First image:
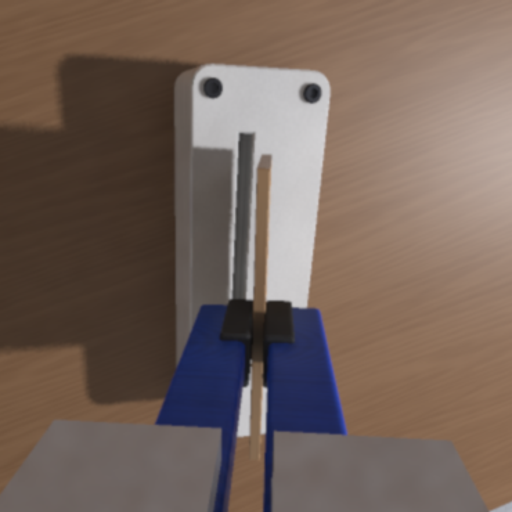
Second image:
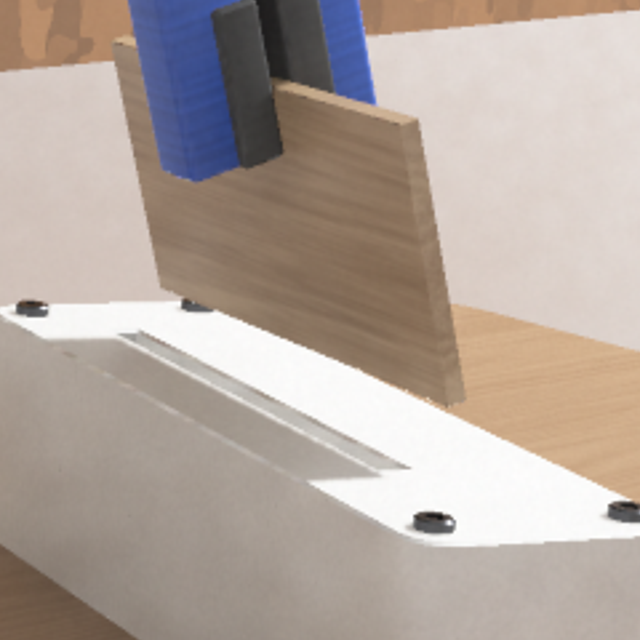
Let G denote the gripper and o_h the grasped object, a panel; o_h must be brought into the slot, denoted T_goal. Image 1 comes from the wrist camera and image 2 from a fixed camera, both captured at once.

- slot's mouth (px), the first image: x=240, y=261
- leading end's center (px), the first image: x=262, y=281
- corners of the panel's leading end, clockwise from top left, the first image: x=261, y=155, x=272, y=155, x=263, y=386, x=254, y=385
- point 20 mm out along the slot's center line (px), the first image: x=259, y=283
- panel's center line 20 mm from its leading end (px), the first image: x=260, y=306
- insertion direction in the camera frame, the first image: [-0.24, -0.41, 0.88]
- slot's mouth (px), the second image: x=249, y=394
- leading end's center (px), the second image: x=302, y=341
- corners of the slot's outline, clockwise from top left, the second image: x=112, y=329, x=137, y=329, x=408, y=468, x=380, y=469
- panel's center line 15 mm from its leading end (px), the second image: x=282, y=235
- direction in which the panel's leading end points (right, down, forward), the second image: [0.22, 0.91, 0.35]
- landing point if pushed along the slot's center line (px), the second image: x=296, y=400
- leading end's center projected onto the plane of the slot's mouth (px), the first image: x=254, y=273
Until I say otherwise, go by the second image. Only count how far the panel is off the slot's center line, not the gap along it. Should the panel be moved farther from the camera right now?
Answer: Yes
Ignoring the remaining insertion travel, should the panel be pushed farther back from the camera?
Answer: Yes.
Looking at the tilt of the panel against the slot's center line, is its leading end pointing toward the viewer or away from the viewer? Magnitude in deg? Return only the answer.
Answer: 9° away
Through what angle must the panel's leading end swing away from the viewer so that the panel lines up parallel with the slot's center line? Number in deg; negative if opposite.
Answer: -9
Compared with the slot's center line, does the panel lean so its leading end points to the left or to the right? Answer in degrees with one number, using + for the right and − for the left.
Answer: 16
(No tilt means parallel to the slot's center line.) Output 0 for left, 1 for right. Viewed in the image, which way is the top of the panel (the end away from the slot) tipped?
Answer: 0
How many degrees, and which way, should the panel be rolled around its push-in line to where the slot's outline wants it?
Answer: 2° clockwise.
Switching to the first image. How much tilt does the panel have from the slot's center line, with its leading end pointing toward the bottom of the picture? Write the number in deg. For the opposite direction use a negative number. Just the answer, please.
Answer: 1
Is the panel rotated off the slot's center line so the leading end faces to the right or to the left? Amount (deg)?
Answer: 18° right
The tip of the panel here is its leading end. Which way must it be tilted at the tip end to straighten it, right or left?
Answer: left
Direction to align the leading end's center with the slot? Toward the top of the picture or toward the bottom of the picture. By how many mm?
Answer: 4.1 mm up
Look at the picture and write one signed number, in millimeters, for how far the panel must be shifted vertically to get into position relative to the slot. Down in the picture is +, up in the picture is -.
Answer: -4.1 mm
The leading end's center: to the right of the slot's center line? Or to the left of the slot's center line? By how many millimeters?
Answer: 4.6 mm right
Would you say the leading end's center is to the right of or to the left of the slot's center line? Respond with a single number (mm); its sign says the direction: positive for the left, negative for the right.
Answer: -4.6
